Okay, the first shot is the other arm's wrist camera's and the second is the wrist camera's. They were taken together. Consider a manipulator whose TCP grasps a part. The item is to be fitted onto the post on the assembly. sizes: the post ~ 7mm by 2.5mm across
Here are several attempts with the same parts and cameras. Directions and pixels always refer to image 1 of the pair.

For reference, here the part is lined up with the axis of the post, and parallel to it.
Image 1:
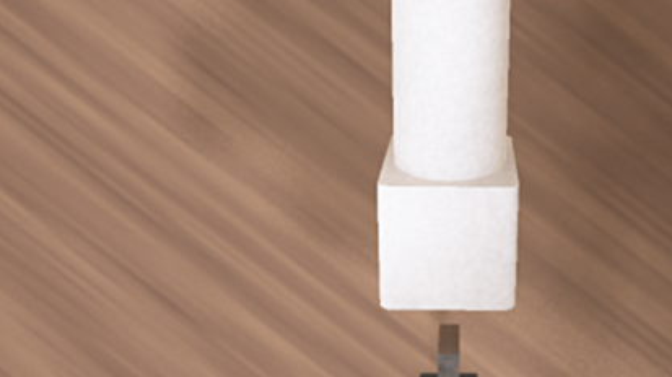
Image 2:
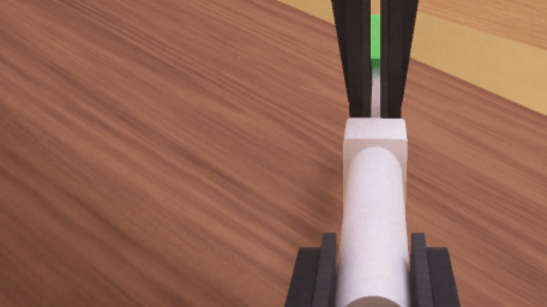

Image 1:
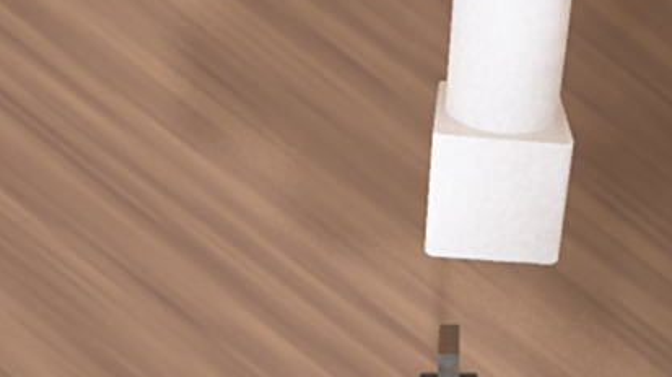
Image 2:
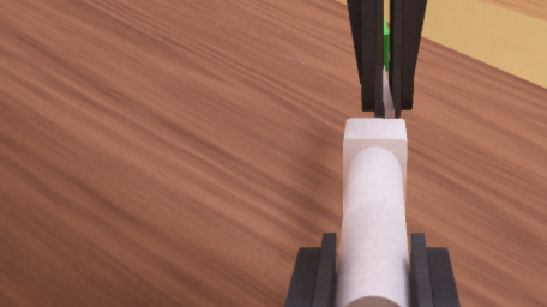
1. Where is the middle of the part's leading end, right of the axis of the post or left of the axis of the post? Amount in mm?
Right, 4.5 mm
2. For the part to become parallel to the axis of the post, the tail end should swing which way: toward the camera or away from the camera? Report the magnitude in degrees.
Away, 4 deg
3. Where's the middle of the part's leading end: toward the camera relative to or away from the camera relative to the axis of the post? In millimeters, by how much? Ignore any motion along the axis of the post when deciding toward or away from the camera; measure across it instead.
Away, 2.3 mm
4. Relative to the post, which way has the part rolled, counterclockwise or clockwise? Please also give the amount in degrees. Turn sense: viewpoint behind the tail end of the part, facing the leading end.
0 deg
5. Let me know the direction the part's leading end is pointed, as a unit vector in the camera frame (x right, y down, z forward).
[-0.09, 0.92, 0.38]
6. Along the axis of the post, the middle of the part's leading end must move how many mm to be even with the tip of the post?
13.6 mm

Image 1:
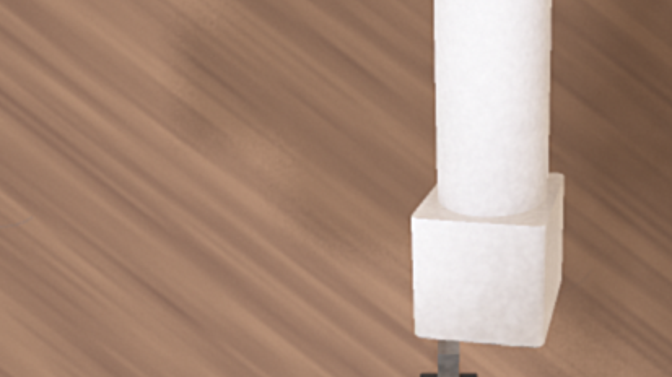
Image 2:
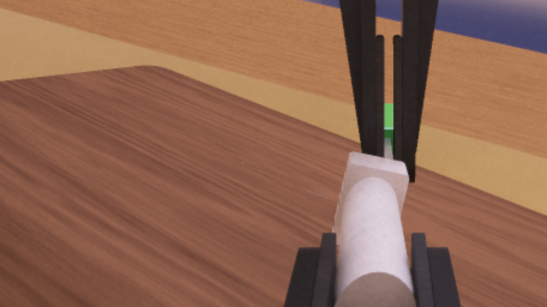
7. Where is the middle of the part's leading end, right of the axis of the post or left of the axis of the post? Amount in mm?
Right, 5.0 mm
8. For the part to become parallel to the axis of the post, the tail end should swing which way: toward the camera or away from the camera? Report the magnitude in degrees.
Toward, 2 deg
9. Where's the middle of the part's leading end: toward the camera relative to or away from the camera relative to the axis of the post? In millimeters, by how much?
Away, 0.3 mm
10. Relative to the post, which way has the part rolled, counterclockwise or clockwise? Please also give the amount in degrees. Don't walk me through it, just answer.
Clockwise, 12 deg
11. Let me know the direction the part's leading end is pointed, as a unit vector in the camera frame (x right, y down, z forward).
[0.00, 0.96, 0.29]
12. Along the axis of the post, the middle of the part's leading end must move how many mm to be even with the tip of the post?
4.1 mm

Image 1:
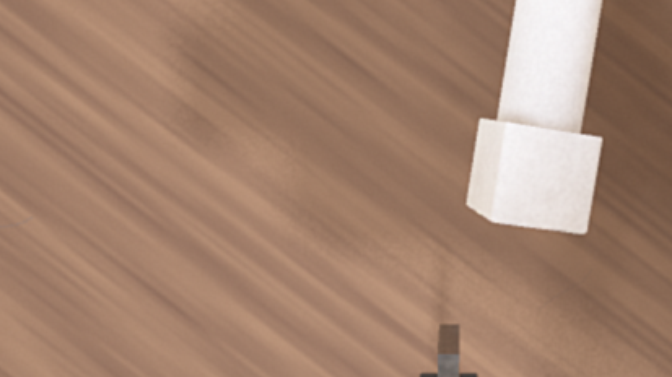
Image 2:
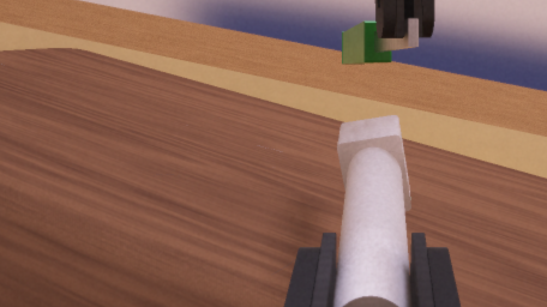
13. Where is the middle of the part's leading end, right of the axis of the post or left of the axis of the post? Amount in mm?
Right, 9.2 mm
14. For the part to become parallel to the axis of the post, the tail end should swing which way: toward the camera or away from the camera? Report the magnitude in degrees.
Toward, 15 deg
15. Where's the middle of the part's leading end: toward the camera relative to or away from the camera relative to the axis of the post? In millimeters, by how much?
Away, 29.8 mm
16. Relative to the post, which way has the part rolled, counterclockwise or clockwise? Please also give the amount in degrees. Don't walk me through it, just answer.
Counterclockwise, 10 deg
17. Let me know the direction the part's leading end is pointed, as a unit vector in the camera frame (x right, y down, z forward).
[-0.16, 0.99, 0.06]
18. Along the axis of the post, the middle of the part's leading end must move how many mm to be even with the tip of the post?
3.3 mm

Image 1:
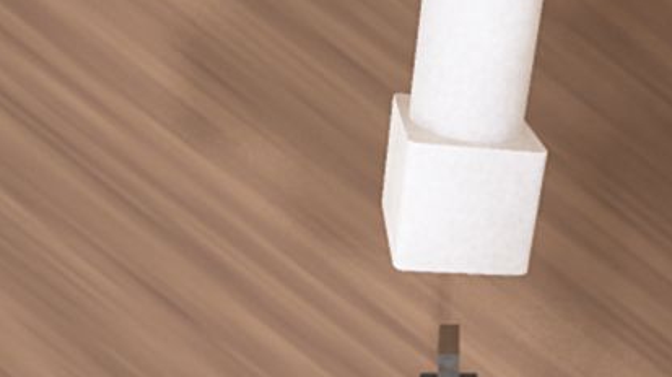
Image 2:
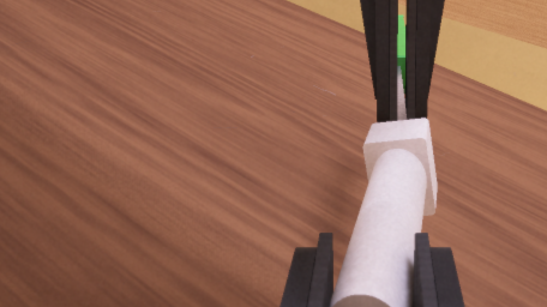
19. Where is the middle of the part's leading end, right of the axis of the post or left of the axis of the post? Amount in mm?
0.0 mm
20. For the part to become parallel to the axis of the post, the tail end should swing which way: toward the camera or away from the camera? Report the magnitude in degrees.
0 deg
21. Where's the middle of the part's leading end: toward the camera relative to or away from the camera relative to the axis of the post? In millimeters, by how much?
0.0 mm
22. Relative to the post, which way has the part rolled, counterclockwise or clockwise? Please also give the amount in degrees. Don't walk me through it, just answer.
Counterclockwise, 9 deg
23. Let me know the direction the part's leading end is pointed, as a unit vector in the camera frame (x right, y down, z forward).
[-0.14, 0.94, 0.32]
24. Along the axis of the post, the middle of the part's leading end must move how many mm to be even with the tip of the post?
12.7 mm

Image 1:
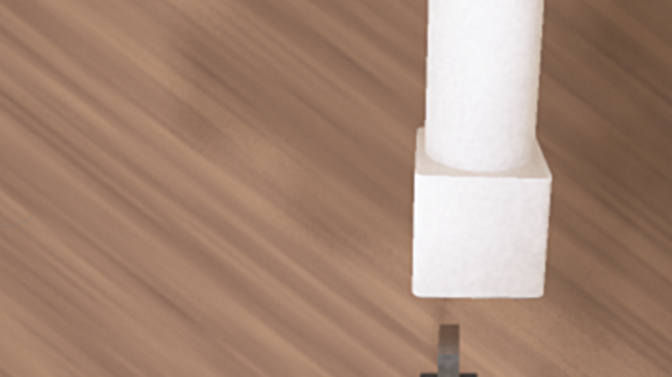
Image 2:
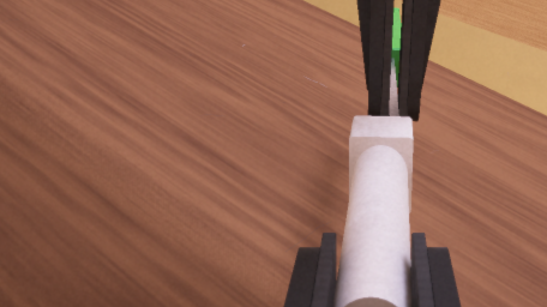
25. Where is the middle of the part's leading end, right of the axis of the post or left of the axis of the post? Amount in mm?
Right, 2.8 mm
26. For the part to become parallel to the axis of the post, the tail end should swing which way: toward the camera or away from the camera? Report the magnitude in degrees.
0 deg
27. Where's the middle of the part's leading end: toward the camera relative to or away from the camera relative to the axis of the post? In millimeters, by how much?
Away, 2.4 mm
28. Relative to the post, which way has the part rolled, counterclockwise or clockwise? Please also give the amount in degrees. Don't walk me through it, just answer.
Counterclockwise, 2 deg
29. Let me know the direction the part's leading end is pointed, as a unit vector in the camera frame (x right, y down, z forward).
[-0.05, 0.95, 0.31]
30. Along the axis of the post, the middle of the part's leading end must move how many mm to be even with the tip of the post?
8.5 mm
